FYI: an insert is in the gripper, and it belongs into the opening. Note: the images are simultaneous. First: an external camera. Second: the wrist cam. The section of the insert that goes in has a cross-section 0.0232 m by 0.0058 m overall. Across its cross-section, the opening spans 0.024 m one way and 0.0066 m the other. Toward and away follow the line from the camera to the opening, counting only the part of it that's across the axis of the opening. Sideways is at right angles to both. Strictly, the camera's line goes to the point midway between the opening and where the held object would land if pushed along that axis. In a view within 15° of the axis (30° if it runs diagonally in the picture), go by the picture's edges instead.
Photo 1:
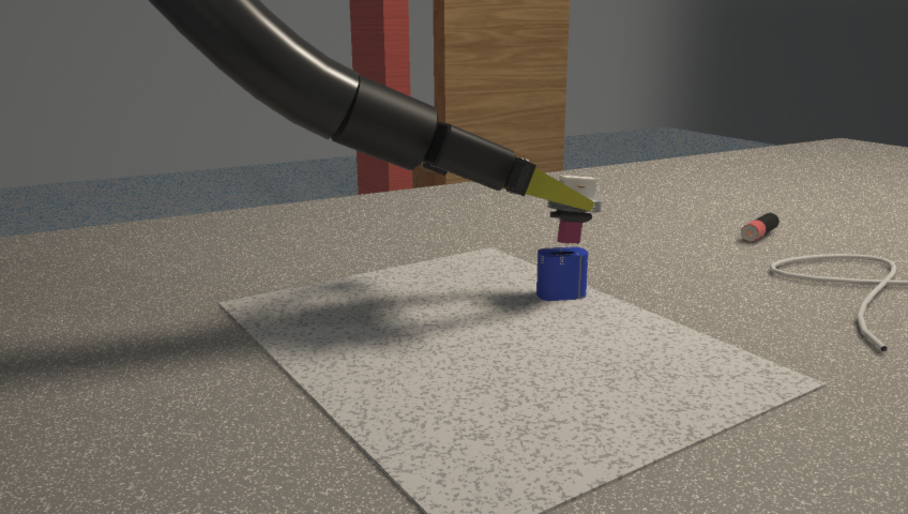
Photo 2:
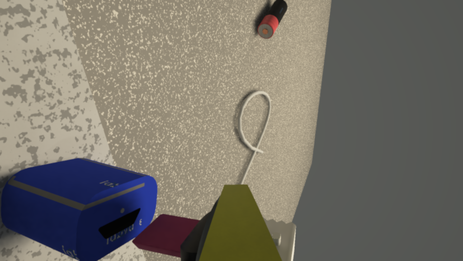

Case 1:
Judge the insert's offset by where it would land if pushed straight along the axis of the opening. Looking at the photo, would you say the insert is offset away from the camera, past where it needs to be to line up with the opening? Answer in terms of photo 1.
No

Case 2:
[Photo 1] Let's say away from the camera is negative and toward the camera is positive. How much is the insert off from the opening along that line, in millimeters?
+1.0 mm

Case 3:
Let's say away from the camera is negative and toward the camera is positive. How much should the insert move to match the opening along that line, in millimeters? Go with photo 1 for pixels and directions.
-1.0 mm

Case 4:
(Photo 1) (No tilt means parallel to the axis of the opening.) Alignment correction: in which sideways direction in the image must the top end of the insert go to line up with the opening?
Left

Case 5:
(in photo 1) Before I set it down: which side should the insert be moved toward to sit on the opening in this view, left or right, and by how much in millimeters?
Left, 5.7 millimeters

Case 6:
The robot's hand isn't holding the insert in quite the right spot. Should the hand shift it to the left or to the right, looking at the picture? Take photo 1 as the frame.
It should shift it to the left.

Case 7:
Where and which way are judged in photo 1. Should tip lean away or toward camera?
away

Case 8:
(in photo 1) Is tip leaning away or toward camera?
toward
